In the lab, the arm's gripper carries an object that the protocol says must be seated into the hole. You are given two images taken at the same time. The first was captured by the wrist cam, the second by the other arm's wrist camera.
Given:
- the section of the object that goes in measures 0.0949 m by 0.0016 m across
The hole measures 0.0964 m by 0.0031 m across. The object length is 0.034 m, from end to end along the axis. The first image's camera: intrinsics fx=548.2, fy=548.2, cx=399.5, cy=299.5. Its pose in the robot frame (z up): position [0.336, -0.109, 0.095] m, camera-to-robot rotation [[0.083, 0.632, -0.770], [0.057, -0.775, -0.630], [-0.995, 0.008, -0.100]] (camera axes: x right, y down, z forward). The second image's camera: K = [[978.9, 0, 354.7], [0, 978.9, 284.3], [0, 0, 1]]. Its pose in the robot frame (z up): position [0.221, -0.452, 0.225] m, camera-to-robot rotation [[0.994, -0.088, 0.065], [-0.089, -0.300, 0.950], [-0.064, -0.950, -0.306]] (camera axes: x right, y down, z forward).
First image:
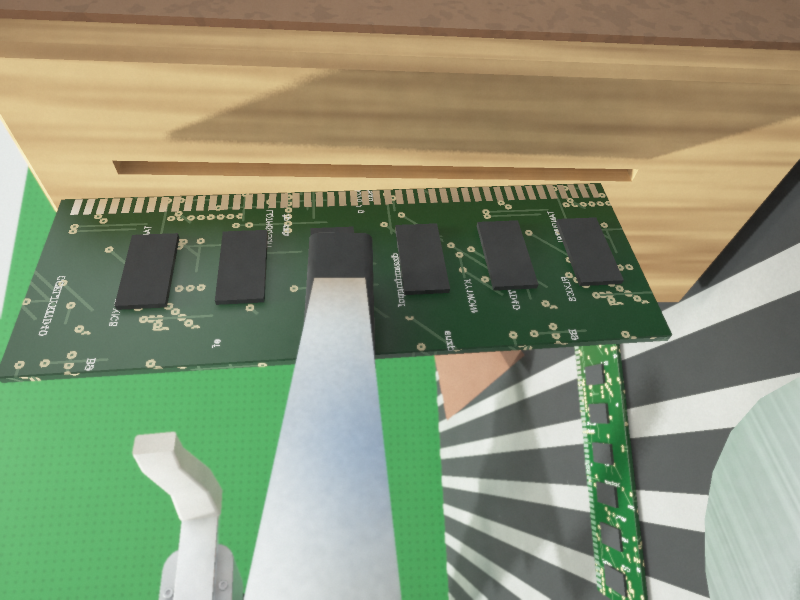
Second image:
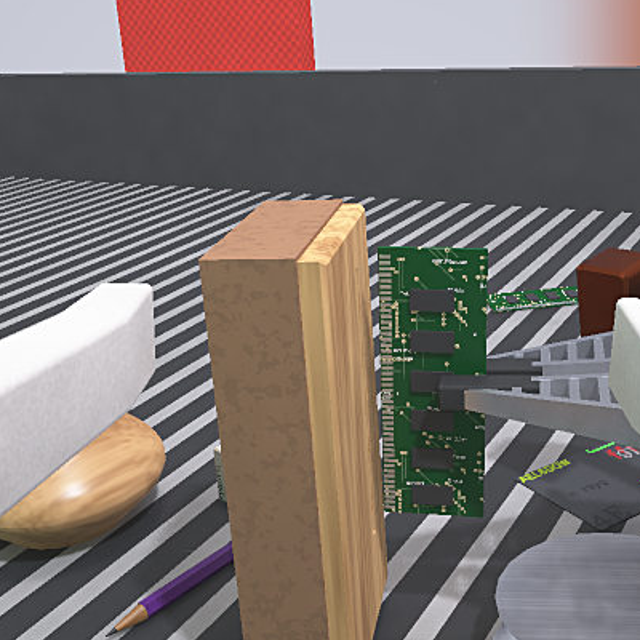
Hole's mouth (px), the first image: (387, 171)
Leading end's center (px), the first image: (345, 193)
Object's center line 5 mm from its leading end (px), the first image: (346, 213)
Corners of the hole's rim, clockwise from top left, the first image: (118, 160), (633, 169), (626, 181), (124, 174)
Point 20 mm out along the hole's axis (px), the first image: (393, 254)
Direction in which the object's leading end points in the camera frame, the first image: [-0.11, -0.80, 0.59]
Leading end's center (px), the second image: (381, 385)
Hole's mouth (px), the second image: (366, 406)
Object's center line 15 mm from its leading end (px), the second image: (426, 386)
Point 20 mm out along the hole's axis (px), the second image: (426, 407)
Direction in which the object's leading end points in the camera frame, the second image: [-0.99, -0.02, 0.16]
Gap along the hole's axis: 5.5 mm
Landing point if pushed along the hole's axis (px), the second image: (364, 384)
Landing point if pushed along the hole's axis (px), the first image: (344, 172)
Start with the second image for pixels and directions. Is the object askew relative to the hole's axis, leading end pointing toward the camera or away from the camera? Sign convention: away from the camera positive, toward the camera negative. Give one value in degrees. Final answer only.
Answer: -2
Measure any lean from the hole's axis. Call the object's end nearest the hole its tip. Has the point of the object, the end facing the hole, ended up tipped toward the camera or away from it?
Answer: Toward the camera
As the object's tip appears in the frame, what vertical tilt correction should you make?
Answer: Tip tilted down
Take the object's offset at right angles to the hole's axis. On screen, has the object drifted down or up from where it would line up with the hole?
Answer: Up
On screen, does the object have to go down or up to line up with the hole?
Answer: Down
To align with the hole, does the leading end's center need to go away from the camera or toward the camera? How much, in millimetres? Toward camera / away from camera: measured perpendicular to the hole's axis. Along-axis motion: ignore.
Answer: Away, 3.6 mm
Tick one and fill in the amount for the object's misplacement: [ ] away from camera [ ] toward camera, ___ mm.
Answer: Toward camera, 3.6 mm
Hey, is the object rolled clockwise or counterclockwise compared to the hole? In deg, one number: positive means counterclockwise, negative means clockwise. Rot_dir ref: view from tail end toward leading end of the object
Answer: 1
